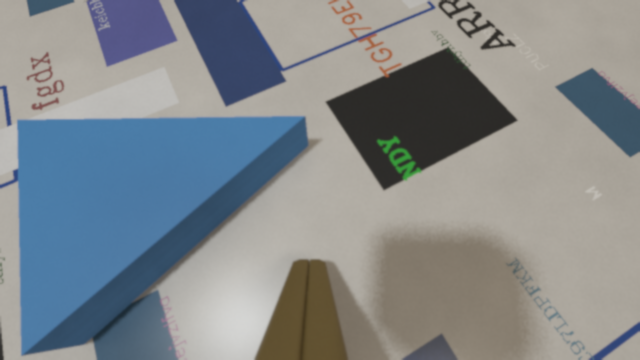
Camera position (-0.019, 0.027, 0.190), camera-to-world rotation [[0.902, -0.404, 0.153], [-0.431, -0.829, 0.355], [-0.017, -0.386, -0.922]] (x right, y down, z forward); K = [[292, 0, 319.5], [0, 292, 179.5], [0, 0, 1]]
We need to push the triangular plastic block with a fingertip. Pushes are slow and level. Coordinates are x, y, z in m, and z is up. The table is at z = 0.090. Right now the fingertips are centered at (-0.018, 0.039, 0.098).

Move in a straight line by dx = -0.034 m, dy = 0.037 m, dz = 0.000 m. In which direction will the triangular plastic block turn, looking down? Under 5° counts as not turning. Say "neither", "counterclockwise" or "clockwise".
neither

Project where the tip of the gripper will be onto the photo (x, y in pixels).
(170, 206)
